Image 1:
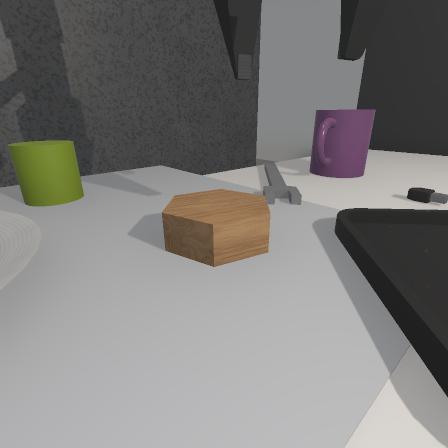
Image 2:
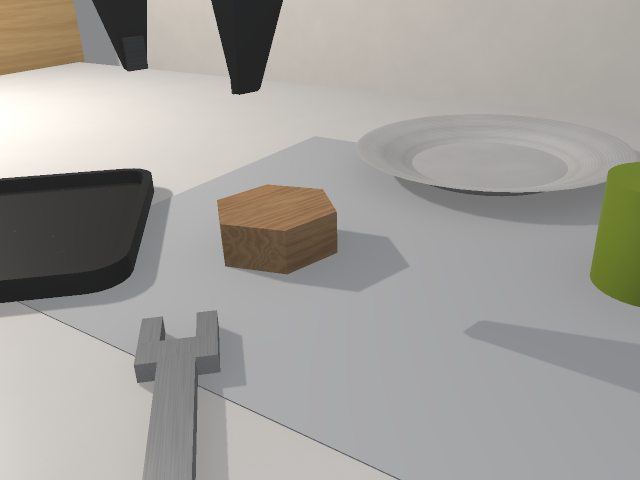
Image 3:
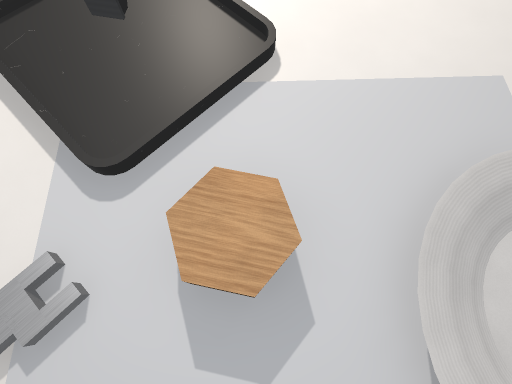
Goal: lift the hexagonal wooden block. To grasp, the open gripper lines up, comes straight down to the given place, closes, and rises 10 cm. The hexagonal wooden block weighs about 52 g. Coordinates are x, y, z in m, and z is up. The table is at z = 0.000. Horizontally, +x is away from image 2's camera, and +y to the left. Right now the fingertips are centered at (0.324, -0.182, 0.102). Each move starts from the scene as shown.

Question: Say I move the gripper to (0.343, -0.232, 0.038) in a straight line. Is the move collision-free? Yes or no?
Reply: Yes

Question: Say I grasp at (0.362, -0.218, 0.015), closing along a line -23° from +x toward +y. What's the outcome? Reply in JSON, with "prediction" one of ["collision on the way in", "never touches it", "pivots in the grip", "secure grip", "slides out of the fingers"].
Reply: {"prediction": "secure grip"}

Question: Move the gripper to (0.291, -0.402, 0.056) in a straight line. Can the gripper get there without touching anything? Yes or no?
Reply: Yes
